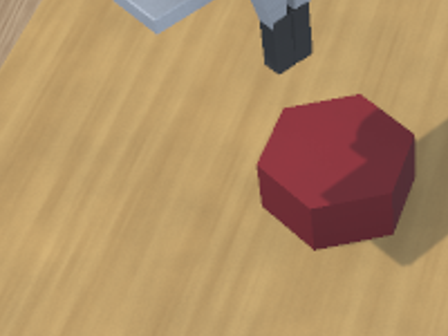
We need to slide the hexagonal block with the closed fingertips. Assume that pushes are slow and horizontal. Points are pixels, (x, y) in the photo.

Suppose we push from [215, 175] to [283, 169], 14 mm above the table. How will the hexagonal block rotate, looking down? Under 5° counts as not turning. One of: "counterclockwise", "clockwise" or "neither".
neither
